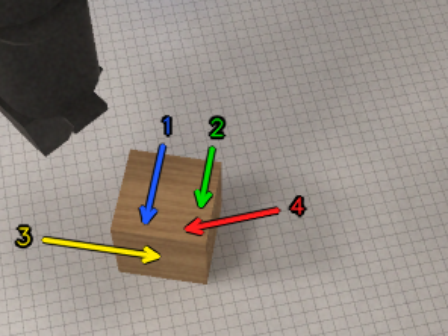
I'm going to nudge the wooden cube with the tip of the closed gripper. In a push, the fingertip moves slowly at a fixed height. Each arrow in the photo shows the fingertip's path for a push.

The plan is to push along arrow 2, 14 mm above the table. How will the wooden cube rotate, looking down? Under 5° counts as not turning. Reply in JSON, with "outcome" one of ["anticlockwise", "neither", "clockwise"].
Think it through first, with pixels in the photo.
The push goes from [212, 148] to [201, 204].
In the photo, it goes mostly down.
The center of mass is at [169, 218]. Projected to the push's height, it's at [170, 228].
The push's line passes right of the center of mass.
Pushing down, right of the center of mass, turns it clockwise.
Answer: {"outcome": "clockwise"}
